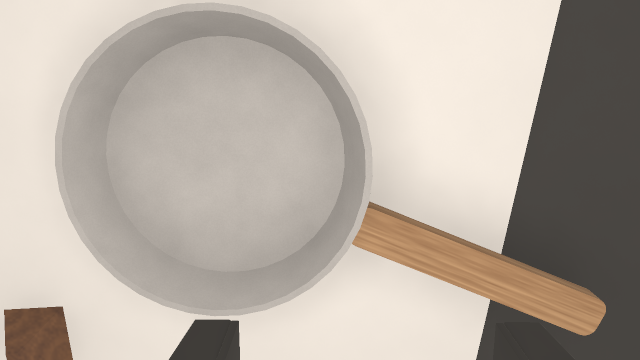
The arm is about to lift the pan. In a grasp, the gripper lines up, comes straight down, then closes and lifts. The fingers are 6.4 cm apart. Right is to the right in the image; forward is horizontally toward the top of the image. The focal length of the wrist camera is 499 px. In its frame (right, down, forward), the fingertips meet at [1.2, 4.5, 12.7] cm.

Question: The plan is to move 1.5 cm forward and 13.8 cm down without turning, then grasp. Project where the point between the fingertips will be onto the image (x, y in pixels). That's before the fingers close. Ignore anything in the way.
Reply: [346, 181]

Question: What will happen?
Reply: It swings in the fingers, since they grip too far from its center of mass.
